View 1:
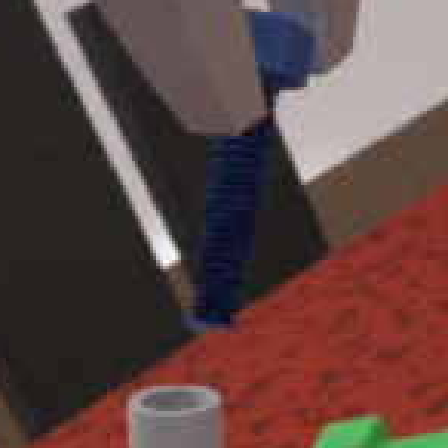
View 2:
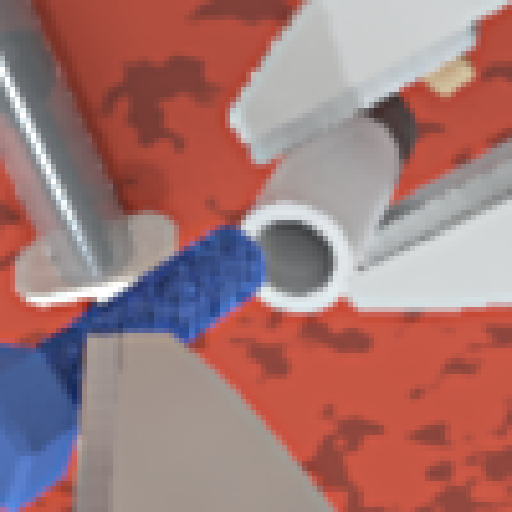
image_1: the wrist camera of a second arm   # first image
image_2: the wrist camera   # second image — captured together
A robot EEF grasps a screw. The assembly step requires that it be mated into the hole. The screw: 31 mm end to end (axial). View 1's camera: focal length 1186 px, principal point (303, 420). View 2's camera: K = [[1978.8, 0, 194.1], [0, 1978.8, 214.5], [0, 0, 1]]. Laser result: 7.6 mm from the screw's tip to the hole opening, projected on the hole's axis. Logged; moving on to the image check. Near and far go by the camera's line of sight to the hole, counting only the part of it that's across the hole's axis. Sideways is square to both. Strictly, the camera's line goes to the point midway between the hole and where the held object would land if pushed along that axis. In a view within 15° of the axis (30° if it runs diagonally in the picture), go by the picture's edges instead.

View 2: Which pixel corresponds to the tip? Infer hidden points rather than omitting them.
(236, 260)
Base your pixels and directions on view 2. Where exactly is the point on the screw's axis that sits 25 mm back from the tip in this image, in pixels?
(21, 406)
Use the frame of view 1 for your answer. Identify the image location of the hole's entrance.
(173, 400)
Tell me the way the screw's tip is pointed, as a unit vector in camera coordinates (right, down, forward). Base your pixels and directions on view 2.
[0.58, -0.37, 0.73]
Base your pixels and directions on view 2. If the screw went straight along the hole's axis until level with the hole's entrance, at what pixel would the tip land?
(262, 216)
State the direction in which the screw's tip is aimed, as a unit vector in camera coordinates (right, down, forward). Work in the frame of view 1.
[-0.17, 0.98, 0.07]
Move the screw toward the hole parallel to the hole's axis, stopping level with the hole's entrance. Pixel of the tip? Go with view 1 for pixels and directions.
(214, 399)
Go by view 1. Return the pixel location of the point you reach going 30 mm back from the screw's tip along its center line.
(261, 28)
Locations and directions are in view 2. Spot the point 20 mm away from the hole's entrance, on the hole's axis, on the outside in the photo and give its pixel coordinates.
(222, 387)
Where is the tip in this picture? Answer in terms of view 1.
(211, 327)
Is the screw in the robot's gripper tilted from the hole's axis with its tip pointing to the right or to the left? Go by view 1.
left
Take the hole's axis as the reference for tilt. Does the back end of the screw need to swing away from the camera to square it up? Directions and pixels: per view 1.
No
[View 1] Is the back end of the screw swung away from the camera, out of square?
Yes
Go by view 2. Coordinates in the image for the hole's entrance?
(293, 258)
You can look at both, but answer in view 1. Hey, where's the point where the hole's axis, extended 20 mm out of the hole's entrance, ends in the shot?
(163, 205)
